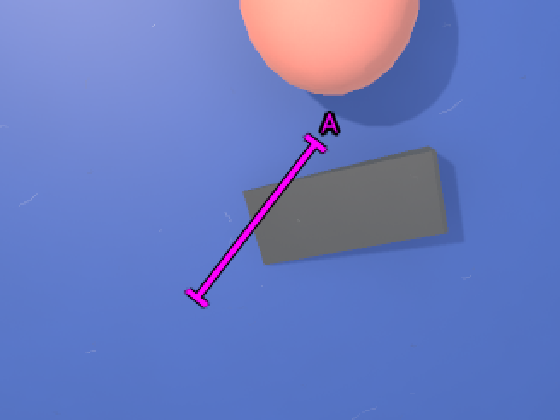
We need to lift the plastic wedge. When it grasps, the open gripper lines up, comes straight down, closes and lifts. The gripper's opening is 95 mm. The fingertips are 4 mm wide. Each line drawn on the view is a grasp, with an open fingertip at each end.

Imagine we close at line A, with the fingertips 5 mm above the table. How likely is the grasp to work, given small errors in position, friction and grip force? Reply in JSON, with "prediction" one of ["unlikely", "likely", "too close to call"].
{"prediction": "unlikely"}
